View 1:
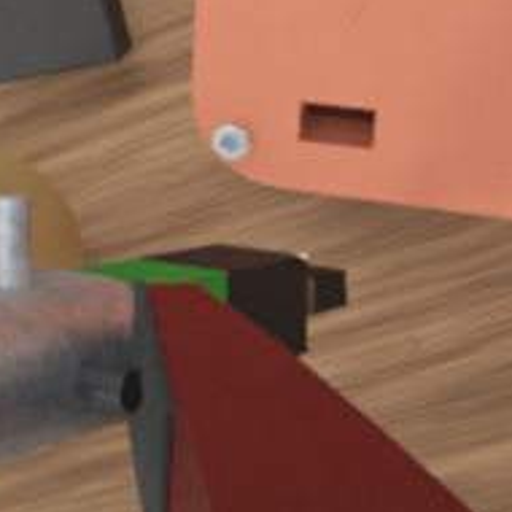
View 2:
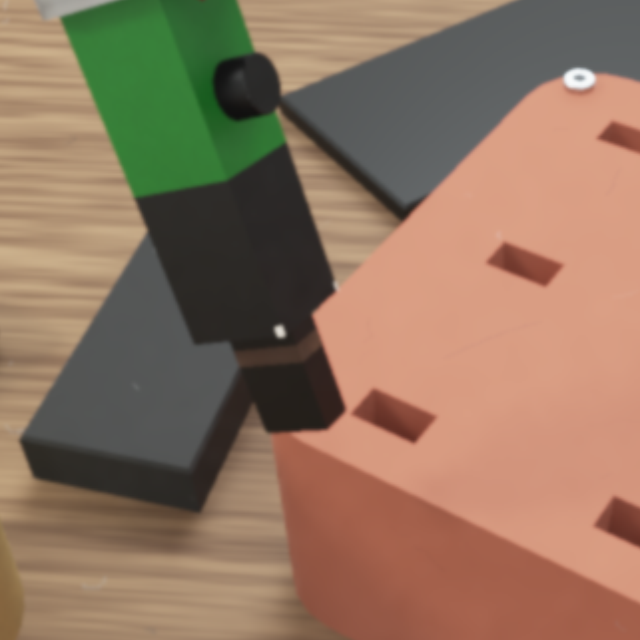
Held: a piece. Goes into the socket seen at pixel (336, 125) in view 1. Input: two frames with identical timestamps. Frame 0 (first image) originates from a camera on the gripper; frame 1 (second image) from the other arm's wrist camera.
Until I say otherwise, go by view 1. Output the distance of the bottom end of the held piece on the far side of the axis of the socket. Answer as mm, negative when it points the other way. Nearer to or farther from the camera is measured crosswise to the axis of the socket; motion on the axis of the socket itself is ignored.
16
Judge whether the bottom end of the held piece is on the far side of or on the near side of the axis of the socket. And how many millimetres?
16 mm to the far side
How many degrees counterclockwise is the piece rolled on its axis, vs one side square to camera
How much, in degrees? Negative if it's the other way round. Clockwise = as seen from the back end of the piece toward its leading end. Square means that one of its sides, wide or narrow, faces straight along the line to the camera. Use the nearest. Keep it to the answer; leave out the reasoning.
-19.0
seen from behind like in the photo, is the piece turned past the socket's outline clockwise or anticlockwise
anticlockwise
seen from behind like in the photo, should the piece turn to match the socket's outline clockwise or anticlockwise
clockwise
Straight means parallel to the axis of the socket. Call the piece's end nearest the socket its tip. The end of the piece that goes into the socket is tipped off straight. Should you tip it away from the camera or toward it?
toward
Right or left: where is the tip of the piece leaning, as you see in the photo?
right
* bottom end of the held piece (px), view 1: (317, 282)
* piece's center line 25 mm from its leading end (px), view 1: (196, 312)
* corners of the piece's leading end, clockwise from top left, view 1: (288, 261), (346, 270), (347, 304), (288, 295)
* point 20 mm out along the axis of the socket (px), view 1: (323, 176)
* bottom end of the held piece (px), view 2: (306, 423)
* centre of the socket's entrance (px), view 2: (393, 415)
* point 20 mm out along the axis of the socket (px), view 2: (388, 289)
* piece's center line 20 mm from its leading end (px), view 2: (240, 248)
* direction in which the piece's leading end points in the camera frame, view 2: [0.30, 0.84, 0.45]
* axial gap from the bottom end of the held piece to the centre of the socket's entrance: 13 mm
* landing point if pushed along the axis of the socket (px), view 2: (316, 500)
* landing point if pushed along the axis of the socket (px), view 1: (326, 242)
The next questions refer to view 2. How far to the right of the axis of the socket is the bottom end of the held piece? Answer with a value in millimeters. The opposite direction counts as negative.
-10
